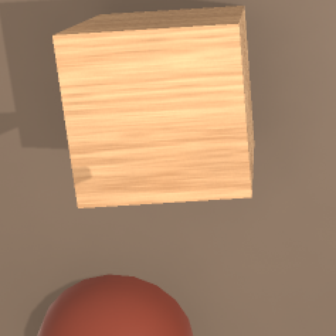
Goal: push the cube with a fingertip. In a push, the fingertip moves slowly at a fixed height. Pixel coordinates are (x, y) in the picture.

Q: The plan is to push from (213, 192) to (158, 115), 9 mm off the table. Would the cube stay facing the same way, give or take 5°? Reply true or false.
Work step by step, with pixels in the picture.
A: In the picture, it goes mostly up.
The center of mass is at (168, 97). Projected to the push's height, it's at (176, 85).
The push's line passes left of the center of mass.
Pushing up, left of the center of mass, turns it clockwise.
Answer: false
